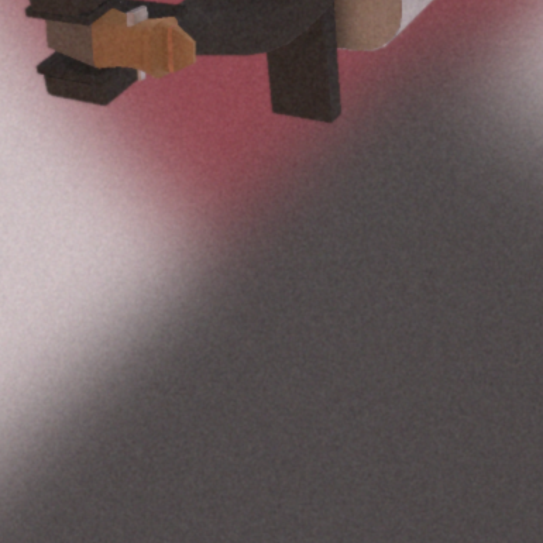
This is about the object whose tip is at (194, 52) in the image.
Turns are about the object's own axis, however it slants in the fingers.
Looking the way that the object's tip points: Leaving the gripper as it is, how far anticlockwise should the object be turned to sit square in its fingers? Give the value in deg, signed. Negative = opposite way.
-10

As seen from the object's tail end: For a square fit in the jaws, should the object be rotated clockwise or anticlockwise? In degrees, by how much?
10° clockwise

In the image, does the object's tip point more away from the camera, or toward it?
toward

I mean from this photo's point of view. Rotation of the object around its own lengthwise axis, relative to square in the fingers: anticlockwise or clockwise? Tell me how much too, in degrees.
10° clockwise
